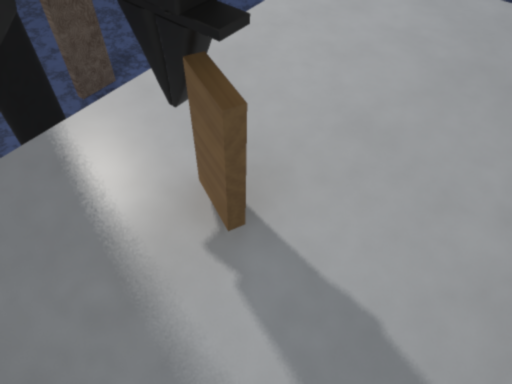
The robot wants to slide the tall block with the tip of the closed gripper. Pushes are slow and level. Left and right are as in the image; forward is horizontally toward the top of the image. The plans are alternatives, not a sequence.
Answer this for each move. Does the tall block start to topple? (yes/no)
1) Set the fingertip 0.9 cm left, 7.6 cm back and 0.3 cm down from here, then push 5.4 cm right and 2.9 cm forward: yes
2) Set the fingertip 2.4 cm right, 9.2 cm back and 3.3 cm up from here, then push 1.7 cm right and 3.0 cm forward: yes
